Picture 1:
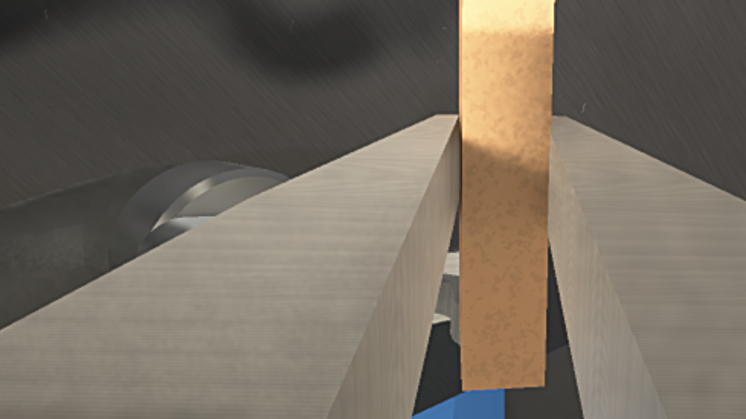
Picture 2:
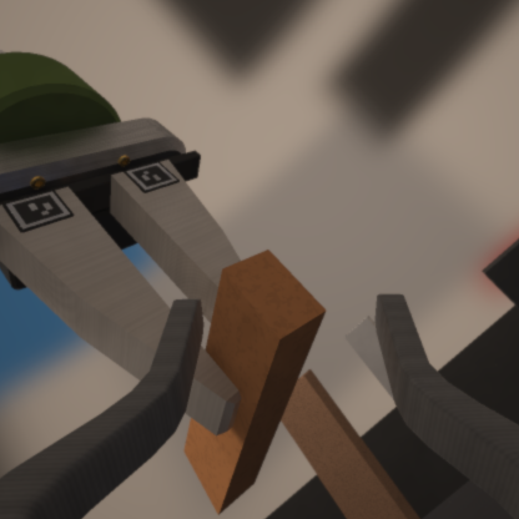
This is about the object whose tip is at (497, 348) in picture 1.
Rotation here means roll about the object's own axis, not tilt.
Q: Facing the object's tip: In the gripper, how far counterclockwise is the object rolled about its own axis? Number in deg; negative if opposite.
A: -6.1
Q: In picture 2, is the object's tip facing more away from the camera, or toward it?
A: toward
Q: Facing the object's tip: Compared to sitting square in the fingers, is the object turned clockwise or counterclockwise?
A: clockwise
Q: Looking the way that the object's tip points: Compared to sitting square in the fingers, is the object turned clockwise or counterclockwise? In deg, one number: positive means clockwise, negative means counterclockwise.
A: -6.1
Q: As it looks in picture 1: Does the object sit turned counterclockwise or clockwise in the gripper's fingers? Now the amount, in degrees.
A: counterclockwise, 6.1°
